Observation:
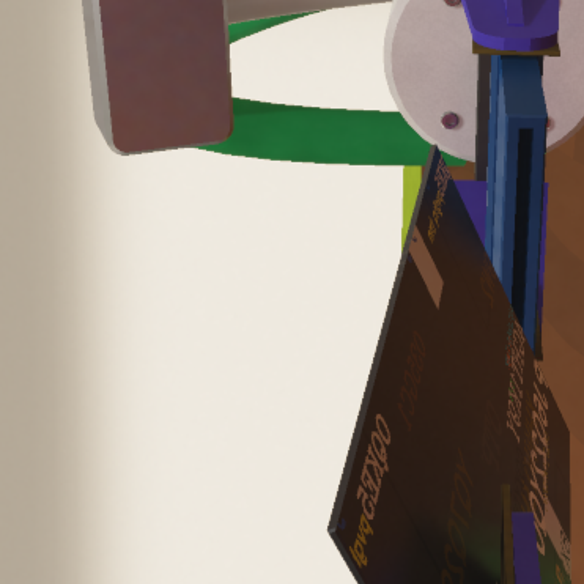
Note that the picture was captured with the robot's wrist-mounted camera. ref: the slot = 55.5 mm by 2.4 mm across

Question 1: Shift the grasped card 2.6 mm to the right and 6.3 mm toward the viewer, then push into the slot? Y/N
No. That move goes the wrong way. Swing the grasped card's tail end 4.2° to the right, pivoting on its tip. Roll it 24.5° clockwise, as seen from its tail end. Move the grasped card 2.6 mm to the right and 6.3 mm away from the viewer. Then slide it straight in.
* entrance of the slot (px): (519, 282)
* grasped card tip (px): (503, 295)
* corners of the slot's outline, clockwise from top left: (518, 128), (533, 128), (519, 420), (506, 420)
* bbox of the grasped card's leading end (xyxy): [434, 151, 566, 426]
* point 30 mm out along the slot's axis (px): (527, 377)
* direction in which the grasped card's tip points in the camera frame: [0.05, -0.41, 0.91]
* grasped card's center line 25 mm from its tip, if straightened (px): (509, 382)
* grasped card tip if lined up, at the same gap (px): (523, 330)
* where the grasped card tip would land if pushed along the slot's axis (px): (501, 250)
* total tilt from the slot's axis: 4.2°
